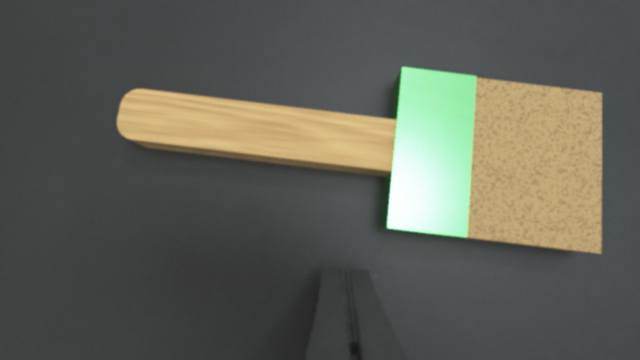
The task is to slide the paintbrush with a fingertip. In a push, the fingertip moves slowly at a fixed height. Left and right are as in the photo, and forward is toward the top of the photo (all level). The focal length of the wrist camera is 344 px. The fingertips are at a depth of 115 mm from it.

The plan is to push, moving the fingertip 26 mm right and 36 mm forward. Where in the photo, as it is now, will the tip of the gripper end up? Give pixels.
(416, 168)

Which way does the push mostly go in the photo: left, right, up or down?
up

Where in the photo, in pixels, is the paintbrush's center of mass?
(409, 151)

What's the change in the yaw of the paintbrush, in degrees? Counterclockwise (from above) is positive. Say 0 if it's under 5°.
12

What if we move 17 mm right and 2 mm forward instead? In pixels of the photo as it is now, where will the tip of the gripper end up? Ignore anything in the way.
(394, 267)
